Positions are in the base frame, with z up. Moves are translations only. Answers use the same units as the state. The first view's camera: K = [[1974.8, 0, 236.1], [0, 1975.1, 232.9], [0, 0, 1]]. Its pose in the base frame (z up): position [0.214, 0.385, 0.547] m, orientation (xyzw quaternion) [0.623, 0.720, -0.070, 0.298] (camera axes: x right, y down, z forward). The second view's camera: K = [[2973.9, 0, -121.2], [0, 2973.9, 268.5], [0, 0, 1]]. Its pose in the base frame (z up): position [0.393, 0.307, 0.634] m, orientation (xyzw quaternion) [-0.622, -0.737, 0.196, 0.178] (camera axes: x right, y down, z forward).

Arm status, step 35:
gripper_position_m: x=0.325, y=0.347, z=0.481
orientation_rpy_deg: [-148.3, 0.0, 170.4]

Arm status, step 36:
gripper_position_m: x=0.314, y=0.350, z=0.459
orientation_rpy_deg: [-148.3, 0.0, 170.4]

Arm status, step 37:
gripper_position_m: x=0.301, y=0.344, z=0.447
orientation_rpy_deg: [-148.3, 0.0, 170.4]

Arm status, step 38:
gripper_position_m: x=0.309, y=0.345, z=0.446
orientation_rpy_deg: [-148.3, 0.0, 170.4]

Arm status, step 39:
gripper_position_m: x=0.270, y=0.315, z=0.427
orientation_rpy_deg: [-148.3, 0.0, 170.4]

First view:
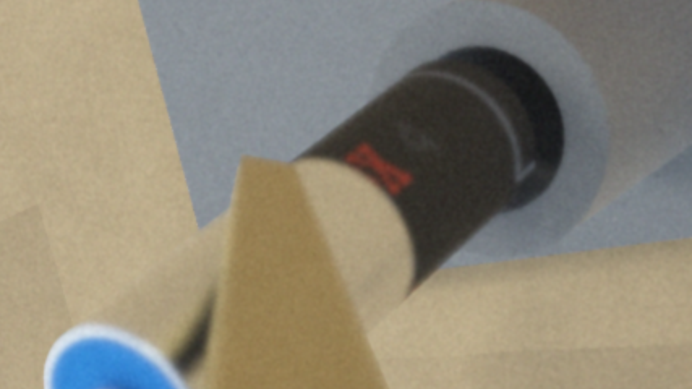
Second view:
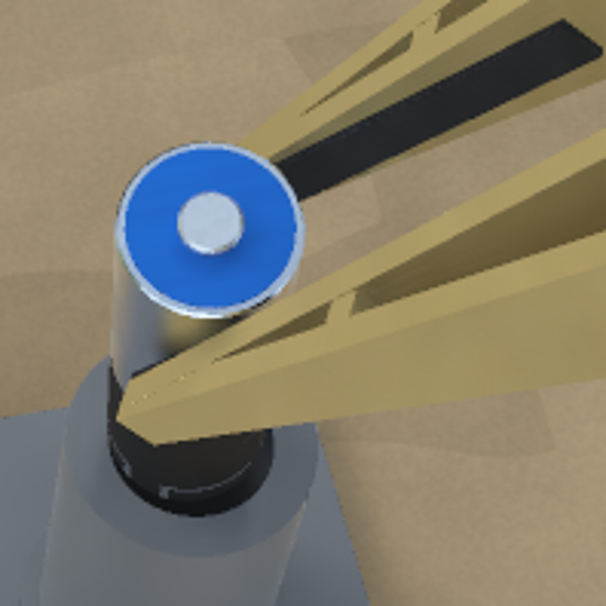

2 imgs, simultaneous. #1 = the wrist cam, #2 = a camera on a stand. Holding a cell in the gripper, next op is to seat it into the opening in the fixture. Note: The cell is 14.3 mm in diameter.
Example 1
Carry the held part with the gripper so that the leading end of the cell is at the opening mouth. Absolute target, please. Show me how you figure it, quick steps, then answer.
Now at x=0.270, y=0.315, z=0.427
Move by x=0.000, y=0.001, z=-0.003
x: 0.270 + 0.000 = 0.270
y: 0.315 + 0.001 = 0.316
z: 0.427 - 0.003 = 0.424
=> x=0.270, y=0.316, z=0.424
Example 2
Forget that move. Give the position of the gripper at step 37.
x=0.301, y=0.344, z=0.447
